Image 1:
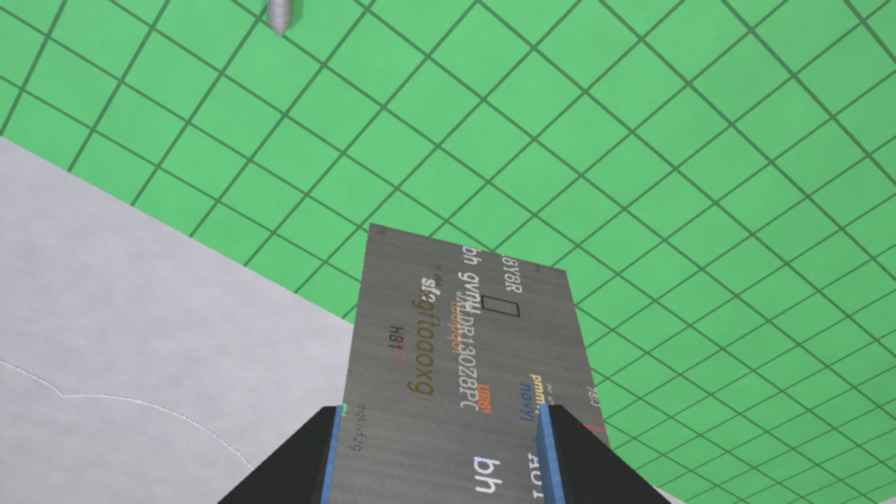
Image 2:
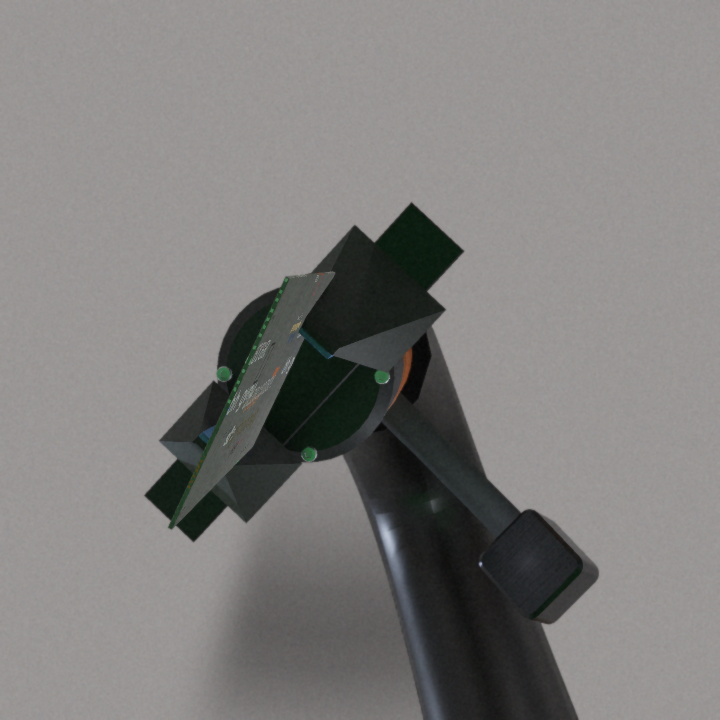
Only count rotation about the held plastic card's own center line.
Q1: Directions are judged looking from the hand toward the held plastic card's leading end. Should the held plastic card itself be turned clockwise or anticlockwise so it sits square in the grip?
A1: Anticlockwise
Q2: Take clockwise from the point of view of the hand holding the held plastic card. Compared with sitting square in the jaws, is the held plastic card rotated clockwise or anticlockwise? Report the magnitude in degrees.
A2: 17 deg clockwise
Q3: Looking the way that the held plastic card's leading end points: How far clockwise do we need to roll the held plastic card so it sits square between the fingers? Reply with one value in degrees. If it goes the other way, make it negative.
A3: -17
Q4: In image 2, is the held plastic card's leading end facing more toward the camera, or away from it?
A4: Toward
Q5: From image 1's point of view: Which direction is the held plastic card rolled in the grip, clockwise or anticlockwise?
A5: Clockwise
